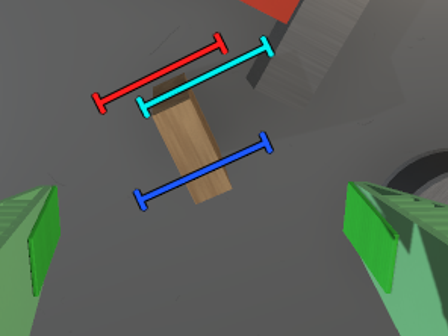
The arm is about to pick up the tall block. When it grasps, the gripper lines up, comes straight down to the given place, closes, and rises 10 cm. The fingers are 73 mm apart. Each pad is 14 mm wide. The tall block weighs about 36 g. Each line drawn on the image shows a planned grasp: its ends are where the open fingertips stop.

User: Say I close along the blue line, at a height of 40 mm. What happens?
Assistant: It's held firmly, and lifts cleanly.
